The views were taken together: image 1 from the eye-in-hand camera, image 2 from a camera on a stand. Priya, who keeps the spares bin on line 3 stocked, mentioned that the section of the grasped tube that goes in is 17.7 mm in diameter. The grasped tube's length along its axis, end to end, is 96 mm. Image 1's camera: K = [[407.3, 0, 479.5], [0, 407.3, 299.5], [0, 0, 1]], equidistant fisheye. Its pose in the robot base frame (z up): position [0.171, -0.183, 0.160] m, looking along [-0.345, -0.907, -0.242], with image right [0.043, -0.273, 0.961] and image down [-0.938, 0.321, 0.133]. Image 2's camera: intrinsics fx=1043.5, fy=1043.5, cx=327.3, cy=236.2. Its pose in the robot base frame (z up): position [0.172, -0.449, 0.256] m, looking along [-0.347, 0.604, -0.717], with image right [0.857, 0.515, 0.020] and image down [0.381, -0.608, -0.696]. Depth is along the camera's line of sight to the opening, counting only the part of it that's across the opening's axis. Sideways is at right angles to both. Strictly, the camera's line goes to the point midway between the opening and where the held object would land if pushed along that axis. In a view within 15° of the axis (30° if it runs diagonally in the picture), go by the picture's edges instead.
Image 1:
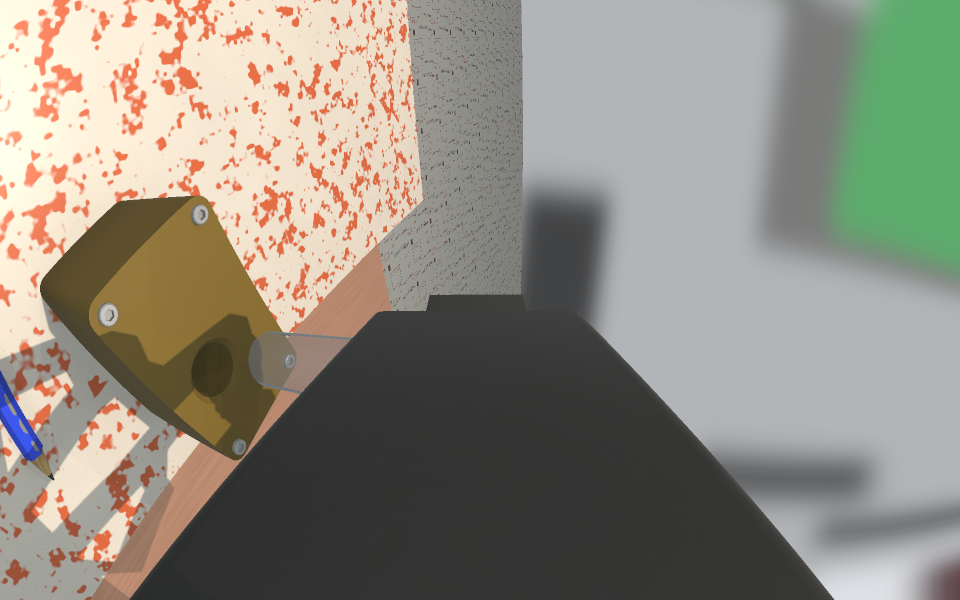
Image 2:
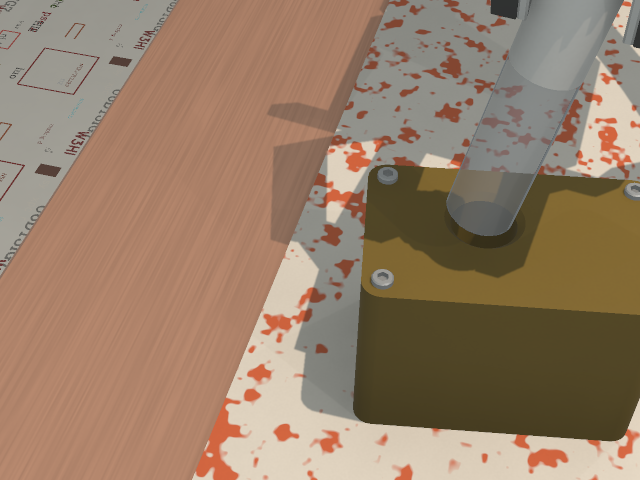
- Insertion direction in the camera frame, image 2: [-0.02, 0.70, 0.72]
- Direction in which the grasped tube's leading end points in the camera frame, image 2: [-0.22, 0.68, 0.70]
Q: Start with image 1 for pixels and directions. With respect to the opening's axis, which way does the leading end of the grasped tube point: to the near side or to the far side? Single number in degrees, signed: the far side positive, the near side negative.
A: +11
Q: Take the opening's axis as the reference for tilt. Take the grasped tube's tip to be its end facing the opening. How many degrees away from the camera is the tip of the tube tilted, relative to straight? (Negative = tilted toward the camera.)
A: 11°
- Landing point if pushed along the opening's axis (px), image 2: (472, 249)
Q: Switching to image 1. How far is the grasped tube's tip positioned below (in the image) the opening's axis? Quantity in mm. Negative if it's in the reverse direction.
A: -9.3
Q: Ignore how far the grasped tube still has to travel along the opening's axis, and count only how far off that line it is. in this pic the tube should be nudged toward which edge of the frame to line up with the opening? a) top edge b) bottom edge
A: b
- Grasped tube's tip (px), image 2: (478, 213)
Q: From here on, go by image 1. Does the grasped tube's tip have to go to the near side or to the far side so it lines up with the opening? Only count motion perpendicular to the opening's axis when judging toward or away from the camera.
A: Near side
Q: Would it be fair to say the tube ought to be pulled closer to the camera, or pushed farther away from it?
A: pulled
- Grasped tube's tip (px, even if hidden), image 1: (268, 358)
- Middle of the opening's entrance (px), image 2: (484, 219)
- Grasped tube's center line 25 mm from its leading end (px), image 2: (512, 140)
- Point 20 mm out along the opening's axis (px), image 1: (258, 387)
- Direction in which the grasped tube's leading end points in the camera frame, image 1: [-0.92, 0.00, 0.39]
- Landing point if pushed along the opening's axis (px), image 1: (240, 350)
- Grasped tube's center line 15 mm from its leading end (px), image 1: (298, 363)
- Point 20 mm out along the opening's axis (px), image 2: (494, 164)
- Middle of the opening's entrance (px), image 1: (216, 371)
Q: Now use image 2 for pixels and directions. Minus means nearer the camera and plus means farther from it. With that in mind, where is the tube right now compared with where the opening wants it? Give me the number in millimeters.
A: -12.2 mm
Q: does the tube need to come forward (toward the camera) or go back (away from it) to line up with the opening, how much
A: back, 12.2 mm
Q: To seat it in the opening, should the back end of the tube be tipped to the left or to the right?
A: left
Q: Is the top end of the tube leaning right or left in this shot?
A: Right.
